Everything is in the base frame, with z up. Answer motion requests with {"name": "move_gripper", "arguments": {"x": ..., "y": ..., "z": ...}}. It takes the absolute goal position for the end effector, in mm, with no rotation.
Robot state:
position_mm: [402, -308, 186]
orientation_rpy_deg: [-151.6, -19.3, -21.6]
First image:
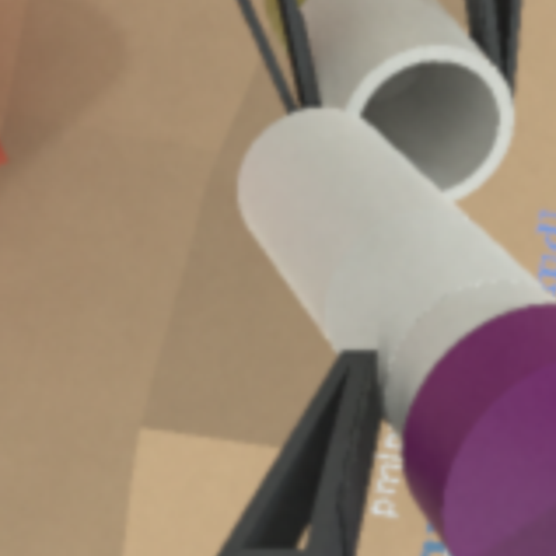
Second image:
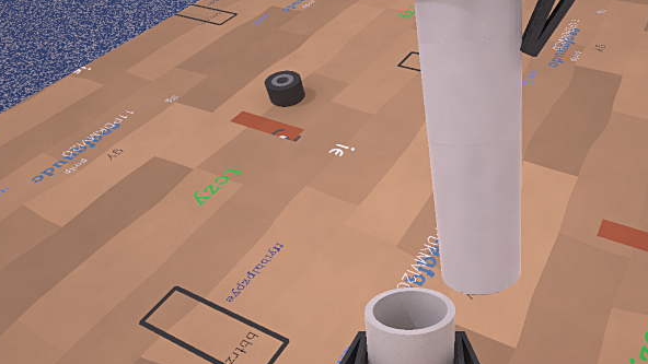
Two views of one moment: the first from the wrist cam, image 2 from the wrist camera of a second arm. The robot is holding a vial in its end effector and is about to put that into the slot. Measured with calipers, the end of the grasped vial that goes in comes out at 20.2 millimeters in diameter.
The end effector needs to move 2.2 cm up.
{"name": "move_gripper", "arguments": {"x": 402, "y": -308, "z": 208}}
